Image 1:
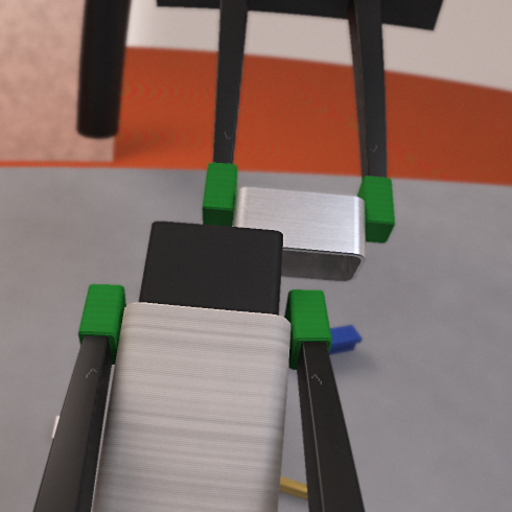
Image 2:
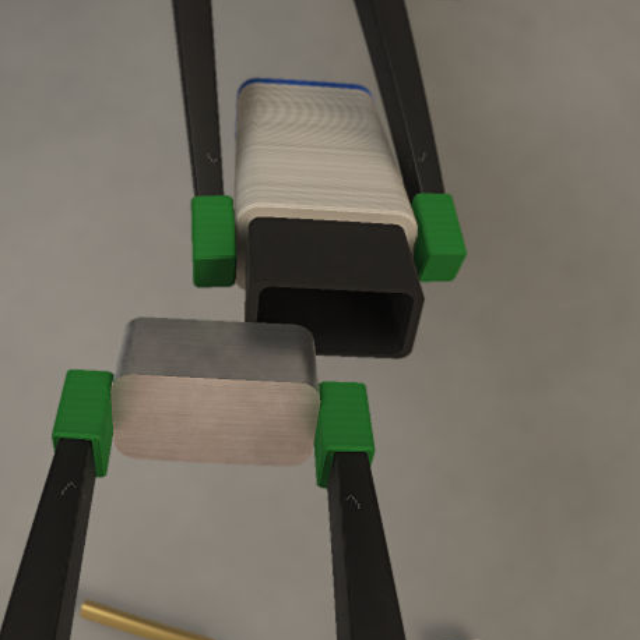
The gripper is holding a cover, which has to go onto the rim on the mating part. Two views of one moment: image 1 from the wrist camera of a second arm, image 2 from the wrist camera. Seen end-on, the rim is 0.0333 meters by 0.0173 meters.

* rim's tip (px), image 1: (217, 241)
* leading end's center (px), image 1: (295, 264)
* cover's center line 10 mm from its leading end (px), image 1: (297, 232)
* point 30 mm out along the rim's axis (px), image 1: (227, 150)
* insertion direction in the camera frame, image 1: [-0.11, 0.88, -0.46]
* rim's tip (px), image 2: (333, 322)
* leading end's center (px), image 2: (217, 362)
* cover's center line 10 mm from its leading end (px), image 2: (215, 395)
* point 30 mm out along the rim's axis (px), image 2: (348, 438)
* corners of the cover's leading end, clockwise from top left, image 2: (122, 315), (316, 324), (305, 406), (126, 397)
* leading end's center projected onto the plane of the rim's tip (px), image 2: (217, 360)
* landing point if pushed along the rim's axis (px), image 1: (295, 267)

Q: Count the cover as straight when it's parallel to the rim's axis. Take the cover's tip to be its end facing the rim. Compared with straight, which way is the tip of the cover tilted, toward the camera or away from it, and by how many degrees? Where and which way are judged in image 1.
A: Away from the camera, 3°

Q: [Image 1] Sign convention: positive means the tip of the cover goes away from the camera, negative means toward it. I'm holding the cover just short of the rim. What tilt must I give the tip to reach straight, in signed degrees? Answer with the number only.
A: -3

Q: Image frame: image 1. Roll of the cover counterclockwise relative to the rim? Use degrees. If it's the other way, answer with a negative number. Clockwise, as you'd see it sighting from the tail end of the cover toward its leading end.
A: 0

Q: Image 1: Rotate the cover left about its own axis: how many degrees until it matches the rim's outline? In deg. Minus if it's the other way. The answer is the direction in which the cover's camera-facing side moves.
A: 0

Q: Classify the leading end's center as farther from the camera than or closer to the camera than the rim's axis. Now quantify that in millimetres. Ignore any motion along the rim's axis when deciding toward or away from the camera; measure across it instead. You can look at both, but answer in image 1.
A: 11 mm farther

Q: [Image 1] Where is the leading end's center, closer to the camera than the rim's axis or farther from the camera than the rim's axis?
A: farther

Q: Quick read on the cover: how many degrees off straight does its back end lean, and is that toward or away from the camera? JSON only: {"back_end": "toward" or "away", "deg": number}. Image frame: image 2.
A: {"back_end": "toward", "deg": 3}

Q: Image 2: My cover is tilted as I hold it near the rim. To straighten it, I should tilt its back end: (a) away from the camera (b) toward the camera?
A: a
